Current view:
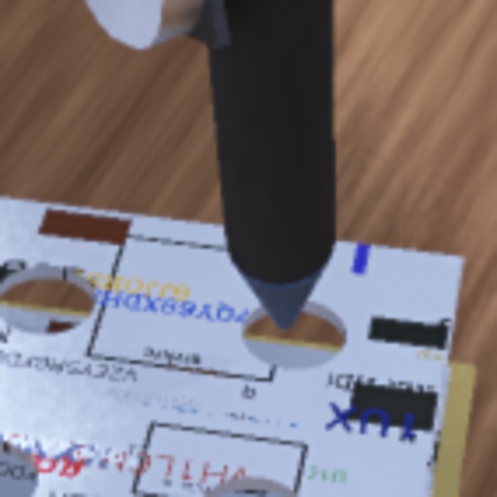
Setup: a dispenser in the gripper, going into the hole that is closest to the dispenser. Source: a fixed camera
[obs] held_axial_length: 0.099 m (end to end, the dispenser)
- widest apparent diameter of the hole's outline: 105 px
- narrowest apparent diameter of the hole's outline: 71 px

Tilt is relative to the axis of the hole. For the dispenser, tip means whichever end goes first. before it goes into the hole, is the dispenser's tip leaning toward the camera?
no

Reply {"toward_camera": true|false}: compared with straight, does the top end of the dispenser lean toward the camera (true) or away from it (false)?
{"toward_camera": true}
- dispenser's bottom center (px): [284, 320]
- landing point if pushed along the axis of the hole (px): [282, 370]
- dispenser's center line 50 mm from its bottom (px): [272, 88]
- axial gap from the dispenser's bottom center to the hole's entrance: 8 mm

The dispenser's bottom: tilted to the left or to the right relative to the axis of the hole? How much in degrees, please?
right, 3°

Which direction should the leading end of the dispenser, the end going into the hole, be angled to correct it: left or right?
left

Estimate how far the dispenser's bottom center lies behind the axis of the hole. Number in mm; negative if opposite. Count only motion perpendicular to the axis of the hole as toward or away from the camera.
-7
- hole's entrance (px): [294, 333]
